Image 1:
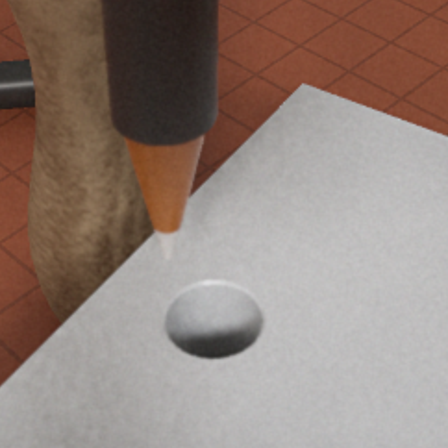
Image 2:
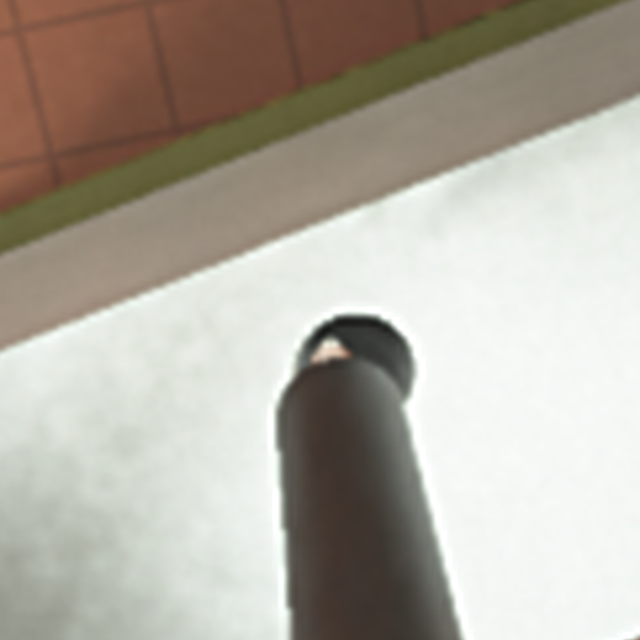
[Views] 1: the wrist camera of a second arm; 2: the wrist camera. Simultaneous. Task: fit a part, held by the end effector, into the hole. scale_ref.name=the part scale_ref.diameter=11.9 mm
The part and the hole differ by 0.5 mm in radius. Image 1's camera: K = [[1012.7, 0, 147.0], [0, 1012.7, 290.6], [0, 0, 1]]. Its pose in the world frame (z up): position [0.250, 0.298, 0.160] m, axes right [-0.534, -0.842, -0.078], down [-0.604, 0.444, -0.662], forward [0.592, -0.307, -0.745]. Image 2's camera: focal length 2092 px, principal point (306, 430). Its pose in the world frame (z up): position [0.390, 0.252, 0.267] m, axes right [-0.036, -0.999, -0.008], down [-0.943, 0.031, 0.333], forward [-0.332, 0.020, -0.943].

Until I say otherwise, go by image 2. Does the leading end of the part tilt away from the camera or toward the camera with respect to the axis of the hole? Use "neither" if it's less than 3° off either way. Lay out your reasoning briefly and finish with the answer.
If it were straight, the part would be seen about 17° from end-on
It's seen about 17° from end-on
Its tail end leans 17 - 17 = 0°
Final answer: neither

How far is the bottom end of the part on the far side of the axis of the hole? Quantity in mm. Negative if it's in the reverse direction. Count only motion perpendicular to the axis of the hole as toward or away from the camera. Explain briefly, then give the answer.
Image 2: leading end at (328, 345), hole at (356, 371)
Image 1: leading end at (168, 256), hole at (213, 318)
Let g be the gap along the axis, d the offset away from image 2's camera, and s the offset to the right in image 2
s ≈ -2.8 mm
In image 2 it looks -2.8 mm out along the axis: 0.31 g + 0.95 d + 0.02 s = -2.8
In image 1 it looks 8.2 mm out along the axis: 0.64 g - 0.65 d + 0.41 s = 8.2
Solving: g = 8.8 mm, d = -5.7 mm
Final answer: -5.7
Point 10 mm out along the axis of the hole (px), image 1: (211, 266)
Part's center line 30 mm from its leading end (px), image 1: (161, 57)
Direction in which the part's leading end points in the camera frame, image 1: [0.04, 0.68, 0.73]
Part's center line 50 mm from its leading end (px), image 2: (358, 533)
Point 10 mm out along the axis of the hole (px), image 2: (358, 401)
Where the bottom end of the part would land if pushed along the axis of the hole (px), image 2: (328, 320)
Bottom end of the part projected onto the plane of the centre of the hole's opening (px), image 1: (172, 301)

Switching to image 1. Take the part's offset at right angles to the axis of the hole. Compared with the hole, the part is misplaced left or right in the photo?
Left
